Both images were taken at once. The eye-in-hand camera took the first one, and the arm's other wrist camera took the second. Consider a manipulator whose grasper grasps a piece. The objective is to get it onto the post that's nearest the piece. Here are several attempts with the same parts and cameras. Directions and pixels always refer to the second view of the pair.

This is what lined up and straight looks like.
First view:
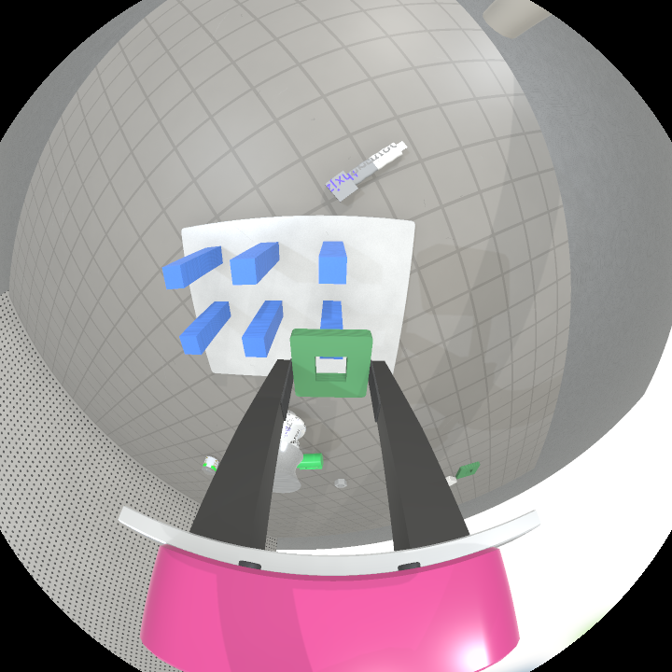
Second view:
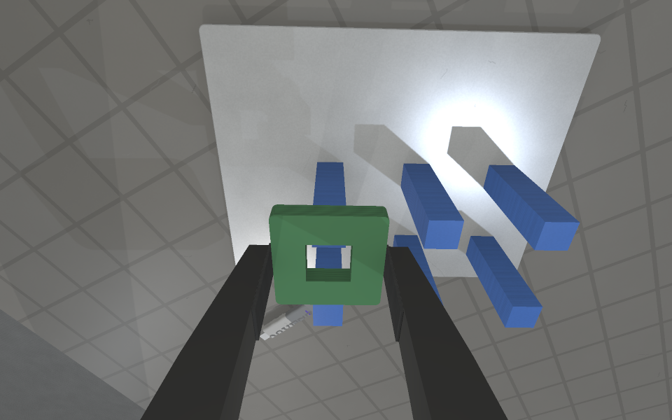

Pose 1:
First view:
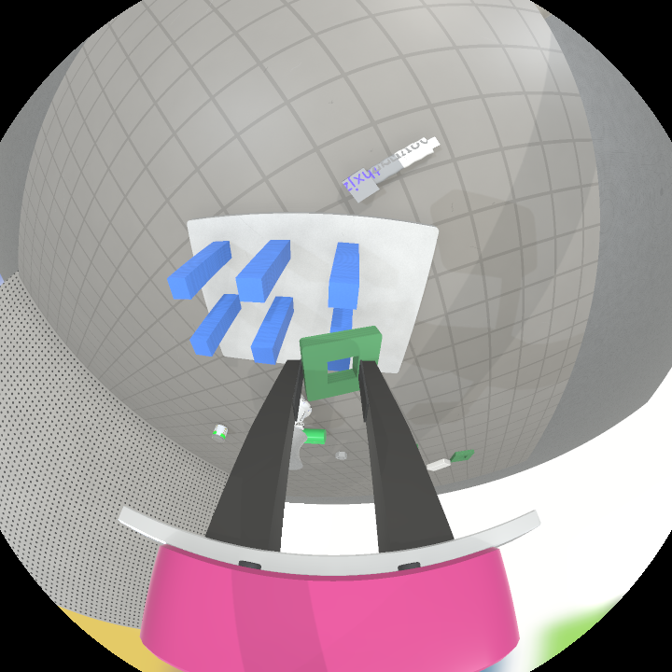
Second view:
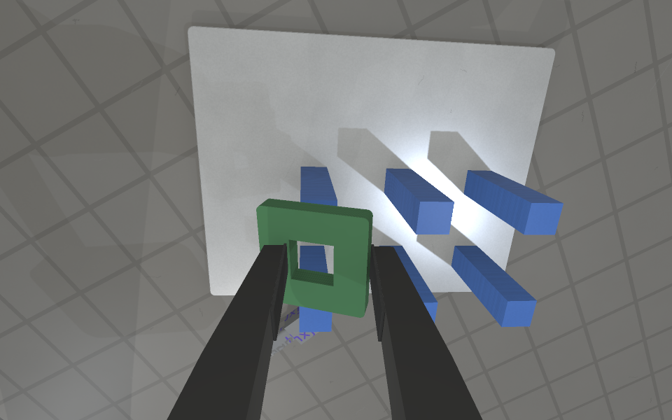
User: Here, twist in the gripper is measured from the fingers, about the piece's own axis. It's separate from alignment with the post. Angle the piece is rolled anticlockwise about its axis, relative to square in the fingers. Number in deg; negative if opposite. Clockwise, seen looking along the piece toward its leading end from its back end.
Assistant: 1
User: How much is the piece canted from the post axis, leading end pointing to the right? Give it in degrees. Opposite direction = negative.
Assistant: 21
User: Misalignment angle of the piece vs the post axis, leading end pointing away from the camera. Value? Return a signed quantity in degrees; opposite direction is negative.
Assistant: -1
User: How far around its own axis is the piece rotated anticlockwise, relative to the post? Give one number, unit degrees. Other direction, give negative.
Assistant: 2
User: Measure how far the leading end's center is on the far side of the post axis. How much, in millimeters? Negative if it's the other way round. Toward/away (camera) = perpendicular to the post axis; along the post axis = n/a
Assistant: 10.1
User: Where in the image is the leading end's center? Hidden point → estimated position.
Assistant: (318, 252)
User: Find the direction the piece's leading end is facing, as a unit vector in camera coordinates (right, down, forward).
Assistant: [0.27, -0.37, 0.89]

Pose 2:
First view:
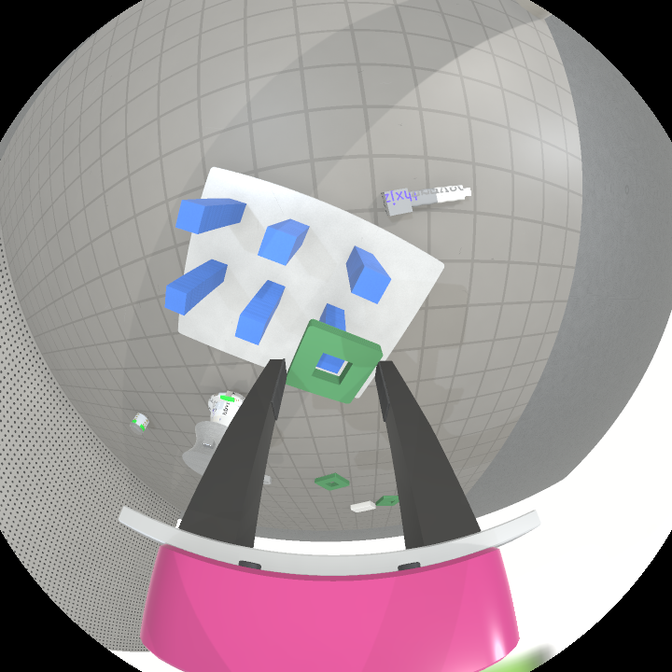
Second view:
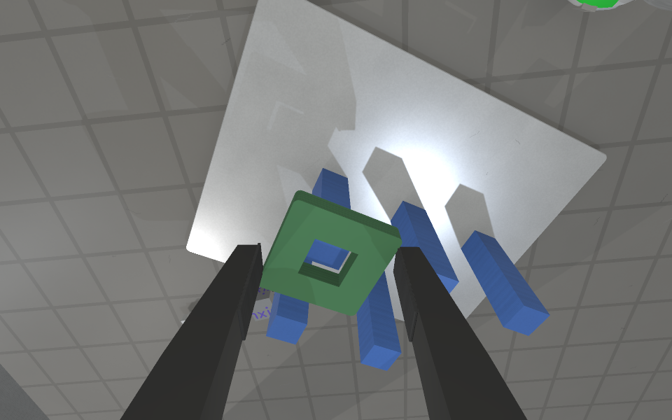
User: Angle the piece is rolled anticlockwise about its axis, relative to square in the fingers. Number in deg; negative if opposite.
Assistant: -23
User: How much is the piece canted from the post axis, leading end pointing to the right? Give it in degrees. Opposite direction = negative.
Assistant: 0
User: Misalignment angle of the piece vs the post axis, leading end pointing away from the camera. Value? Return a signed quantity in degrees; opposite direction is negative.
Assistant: 0
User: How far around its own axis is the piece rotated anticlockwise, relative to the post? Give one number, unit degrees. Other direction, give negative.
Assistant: 0
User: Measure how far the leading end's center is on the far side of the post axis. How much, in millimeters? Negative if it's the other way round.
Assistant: 0.0
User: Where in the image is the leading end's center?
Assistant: (327, 251)
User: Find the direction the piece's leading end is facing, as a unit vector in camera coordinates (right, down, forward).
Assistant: [-0.01, -0.49, 0.87]

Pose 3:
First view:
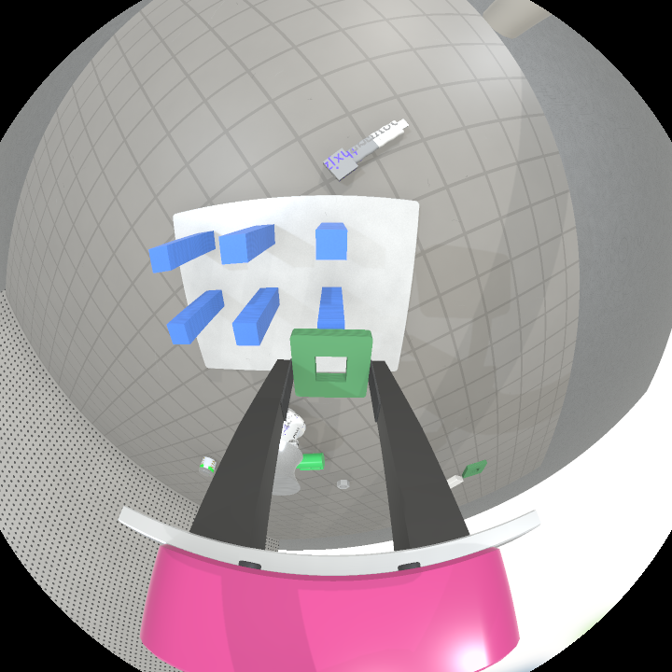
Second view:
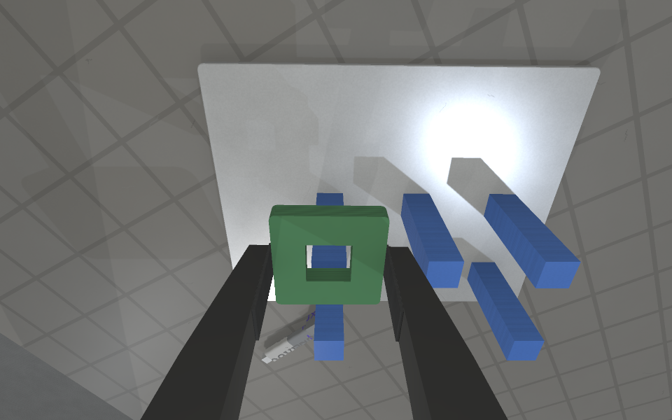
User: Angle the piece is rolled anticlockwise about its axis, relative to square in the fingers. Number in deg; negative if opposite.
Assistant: 0
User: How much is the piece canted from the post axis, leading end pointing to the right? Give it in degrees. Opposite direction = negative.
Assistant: -1
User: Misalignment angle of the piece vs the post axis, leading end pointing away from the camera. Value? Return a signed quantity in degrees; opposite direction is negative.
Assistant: -1
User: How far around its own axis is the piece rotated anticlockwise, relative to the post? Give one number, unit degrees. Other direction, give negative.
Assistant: -1
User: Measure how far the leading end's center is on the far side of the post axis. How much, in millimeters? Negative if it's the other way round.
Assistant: -13.2
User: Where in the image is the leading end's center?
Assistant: (328, 251)
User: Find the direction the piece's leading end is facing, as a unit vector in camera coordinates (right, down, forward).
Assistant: [-0.02, -0.51, 0.86]
